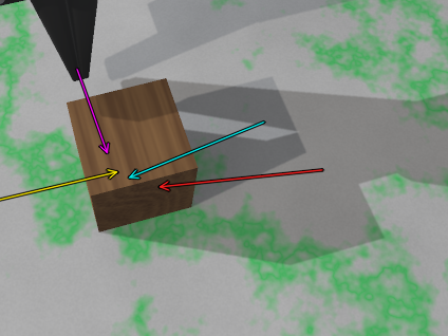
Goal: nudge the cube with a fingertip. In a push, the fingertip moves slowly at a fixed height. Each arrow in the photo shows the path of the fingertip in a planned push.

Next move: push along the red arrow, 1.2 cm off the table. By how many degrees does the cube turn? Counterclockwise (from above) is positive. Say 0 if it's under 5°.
-20
